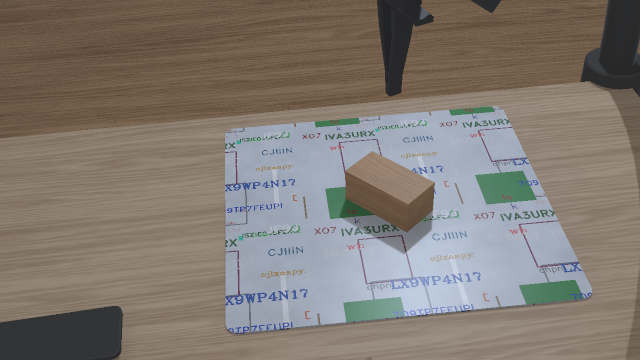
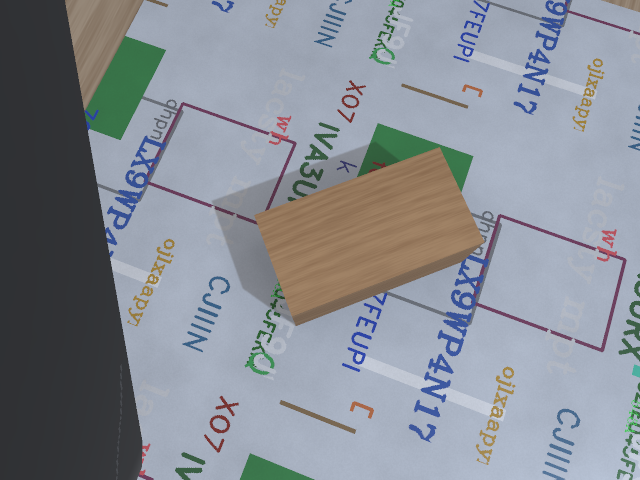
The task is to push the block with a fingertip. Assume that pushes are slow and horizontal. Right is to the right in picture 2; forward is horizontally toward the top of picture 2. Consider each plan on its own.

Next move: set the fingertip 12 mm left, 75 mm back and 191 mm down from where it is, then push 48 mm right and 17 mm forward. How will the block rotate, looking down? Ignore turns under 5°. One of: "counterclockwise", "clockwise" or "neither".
counterclockwise

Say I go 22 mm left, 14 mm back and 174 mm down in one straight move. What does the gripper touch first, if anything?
Nothing

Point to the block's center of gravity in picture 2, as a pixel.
[365, 240]
